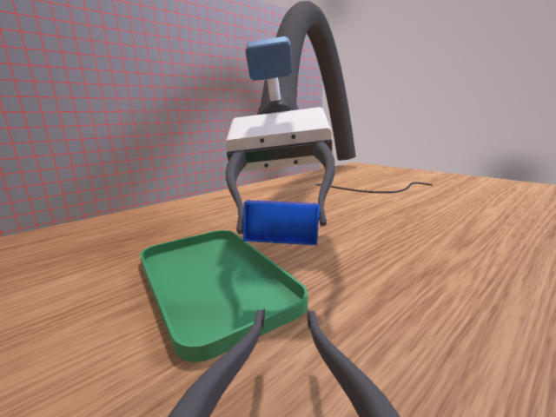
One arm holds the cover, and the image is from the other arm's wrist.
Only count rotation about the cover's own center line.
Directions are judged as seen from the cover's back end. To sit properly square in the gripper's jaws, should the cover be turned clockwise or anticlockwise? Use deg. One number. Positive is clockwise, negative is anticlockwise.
9
